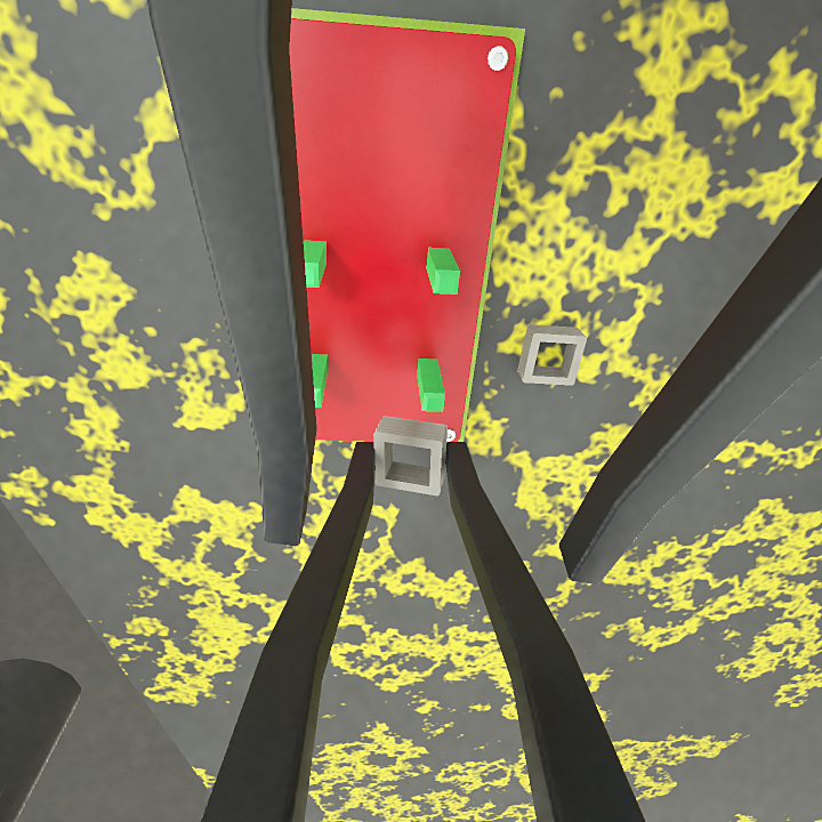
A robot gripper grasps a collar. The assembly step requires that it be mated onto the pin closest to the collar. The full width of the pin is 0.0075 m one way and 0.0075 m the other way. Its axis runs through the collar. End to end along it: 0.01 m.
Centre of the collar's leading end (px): (414, 447)
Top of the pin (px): (433, 404)
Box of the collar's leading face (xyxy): [382, 414, 448, 477]
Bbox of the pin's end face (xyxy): [426, 398, 441, 410]
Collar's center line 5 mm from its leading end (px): (410, 455)
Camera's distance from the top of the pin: 18.0 cm
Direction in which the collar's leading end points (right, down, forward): [0.25, -0.51, 0.82]
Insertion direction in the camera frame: [-0.04, -0.51, 0.86]
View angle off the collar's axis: 38 degrees
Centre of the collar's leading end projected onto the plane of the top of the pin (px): (411, 425)
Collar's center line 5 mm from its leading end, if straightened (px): (415, 455)
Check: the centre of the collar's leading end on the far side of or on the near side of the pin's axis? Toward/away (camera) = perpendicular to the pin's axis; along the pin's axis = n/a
Far side
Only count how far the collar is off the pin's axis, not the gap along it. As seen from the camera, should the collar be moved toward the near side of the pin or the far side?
near
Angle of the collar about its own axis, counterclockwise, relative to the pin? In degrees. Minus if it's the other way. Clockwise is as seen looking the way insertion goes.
3
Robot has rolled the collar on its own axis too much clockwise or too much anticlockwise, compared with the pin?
anticlockwise
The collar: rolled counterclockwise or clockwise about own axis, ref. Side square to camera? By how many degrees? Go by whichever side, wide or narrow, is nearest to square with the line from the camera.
Counterclockwise, 17 degrees
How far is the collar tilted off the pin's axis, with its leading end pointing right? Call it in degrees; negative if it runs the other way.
17
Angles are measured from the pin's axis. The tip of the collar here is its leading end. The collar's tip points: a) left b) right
b
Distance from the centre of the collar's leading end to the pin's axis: 11.4 mm
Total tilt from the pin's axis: 17 degrees
